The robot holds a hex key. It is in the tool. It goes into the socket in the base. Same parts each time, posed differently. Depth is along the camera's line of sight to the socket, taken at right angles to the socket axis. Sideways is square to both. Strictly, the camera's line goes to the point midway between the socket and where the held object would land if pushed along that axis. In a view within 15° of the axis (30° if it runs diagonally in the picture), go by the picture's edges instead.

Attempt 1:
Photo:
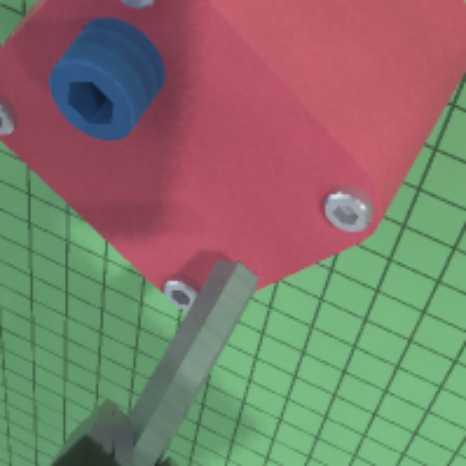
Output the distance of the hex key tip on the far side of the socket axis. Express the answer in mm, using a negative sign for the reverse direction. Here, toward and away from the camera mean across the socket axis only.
8.9
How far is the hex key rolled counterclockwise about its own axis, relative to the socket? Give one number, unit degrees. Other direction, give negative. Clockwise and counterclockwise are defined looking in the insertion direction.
2

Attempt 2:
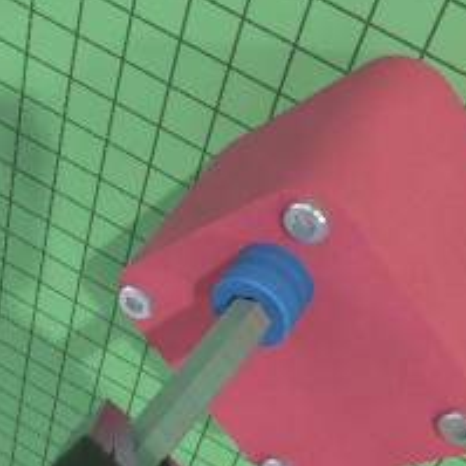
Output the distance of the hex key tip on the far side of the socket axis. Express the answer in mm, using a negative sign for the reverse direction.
-1.4
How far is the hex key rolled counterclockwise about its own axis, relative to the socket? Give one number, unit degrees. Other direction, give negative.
-1

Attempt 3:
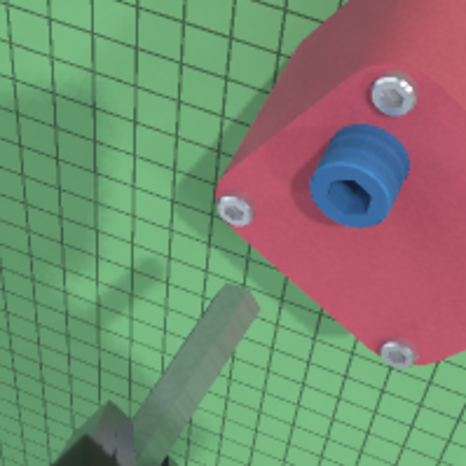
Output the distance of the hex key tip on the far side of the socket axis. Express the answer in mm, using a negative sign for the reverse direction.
2.1
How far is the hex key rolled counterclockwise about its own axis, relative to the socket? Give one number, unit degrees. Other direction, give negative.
-19

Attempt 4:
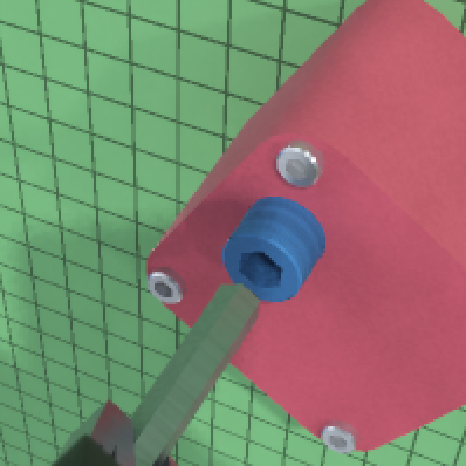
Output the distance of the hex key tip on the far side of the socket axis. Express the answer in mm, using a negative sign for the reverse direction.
0.1
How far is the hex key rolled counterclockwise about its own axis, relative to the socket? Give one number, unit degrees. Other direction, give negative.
0

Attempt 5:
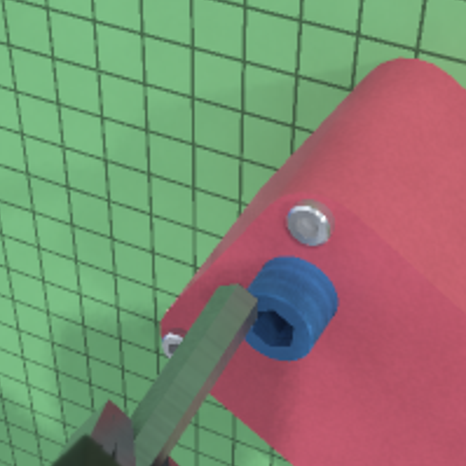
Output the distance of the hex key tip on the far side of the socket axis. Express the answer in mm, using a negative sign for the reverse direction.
-1.2
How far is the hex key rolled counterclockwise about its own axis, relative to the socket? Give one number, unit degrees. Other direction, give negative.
1

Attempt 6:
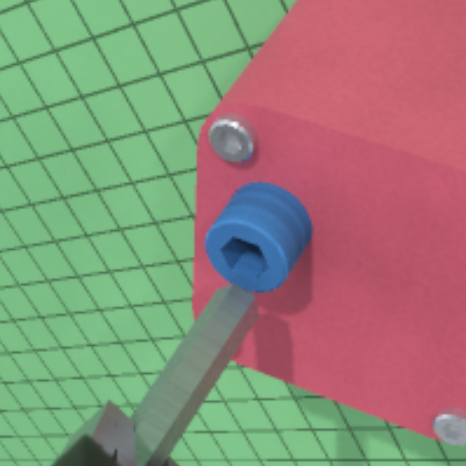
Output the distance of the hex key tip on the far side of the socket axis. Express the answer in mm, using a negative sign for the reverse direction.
6.0
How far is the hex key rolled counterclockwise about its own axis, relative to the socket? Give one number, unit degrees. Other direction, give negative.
-16

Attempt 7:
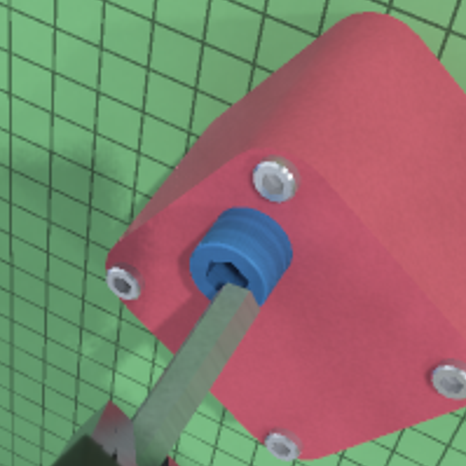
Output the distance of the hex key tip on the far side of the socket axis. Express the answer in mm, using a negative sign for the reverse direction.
-1.1
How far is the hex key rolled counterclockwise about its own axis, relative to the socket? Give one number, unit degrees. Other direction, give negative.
-20

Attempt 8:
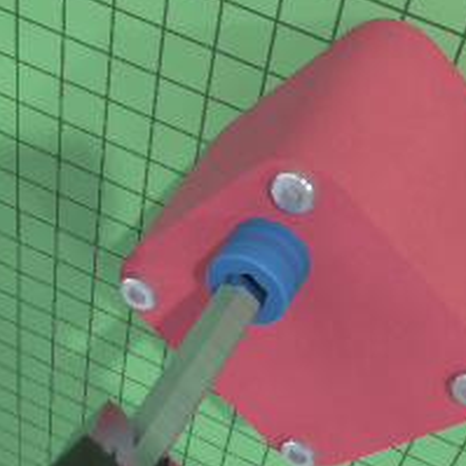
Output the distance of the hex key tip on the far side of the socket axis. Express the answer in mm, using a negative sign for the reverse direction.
0.0
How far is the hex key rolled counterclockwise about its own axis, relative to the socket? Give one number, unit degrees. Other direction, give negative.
0
